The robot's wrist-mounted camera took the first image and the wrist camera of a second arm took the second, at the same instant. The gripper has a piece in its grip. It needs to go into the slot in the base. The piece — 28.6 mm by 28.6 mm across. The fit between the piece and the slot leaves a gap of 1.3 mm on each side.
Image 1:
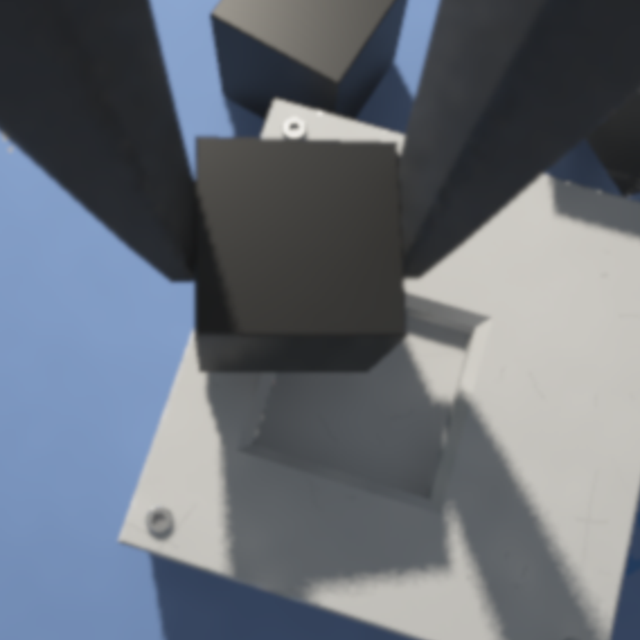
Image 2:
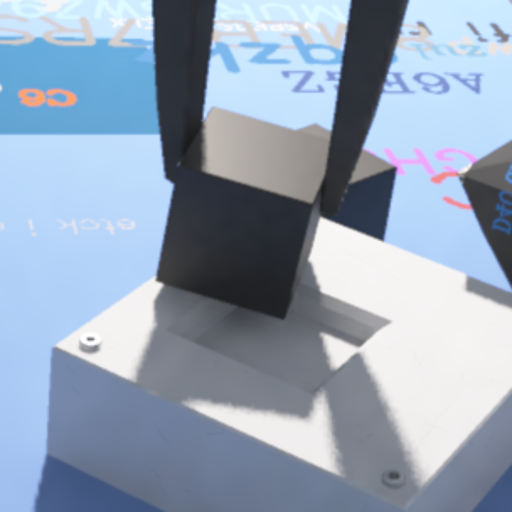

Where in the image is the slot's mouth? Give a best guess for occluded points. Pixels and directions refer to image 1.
(367, 382)
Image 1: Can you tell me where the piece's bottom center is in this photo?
(283, 291)
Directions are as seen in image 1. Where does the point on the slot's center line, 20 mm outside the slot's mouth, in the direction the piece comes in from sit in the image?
(380, 356)
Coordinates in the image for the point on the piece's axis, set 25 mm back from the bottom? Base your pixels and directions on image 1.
(297, 243)
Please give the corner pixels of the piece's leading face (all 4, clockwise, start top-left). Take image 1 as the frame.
(200, 212), (361, 215), (367, 373), (199, 373)
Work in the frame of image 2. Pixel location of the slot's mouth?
(281, 325)
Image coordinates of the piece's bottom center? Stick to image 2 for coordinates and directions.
(235, 267)
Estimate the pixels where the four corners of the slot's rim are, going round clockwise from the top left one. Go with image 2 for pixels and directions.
(178, 329), (256, 270), (381, 321), (309, 386)
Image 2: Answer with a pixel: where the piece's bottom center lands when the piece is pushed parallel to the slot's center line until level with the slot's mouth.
(234, 274)
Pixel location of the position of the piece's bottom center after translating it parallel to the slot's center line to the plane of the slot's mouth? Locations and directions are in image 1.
(283, 295)
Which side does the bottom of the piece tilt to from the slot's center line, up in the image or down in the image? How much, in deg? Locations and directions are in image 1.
Up, 2°
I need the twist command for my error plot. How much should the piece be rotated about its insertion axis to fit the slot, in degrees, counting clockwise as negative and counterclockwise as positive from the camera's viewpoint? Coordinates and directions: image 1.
-18°
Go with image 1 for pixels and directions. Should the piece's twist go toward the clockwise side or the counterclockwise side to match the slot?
clockwise
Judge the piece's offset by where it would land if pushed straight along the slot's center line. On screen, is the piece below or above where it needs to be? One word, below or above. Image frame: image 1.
above
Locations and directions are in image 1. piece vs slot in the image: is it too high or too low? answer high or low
high
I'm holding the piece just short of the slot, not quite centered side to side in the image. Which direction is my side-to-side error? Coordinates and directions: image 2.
Leftward.
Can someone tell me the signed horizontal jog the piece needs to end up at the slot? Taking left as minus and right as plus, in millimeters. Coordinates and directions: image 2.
+11.5 mm
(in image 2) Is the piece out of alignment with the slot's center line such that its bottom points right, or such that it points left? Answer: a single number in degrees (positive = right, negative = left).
-5
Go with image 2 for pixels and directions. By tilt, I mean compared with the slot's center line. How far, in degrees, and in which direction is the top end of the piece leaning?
5° to the right
